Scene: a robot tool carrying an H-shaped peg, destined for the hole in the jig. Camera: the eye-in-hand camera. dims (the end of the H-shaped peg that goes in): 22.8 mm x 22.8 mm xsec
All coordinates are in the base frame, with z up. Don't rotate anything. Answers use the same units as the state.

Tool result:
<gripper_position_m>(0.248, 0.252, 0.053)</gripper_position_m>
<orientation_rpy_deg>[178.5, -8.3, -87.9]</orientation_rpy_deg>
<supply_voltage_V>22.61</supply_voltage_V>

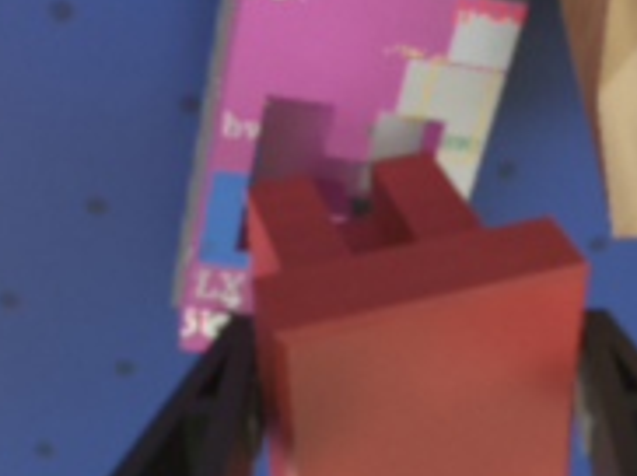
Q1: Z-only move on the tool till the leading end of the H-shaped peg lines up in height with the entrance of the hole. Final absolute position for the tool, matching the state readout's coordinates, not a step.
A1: (0.248, 0.252, 0.036)
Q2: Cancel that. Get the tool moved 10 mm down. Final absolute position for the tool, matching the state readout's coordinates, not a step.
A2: (0.248, 0.252, 0.043)
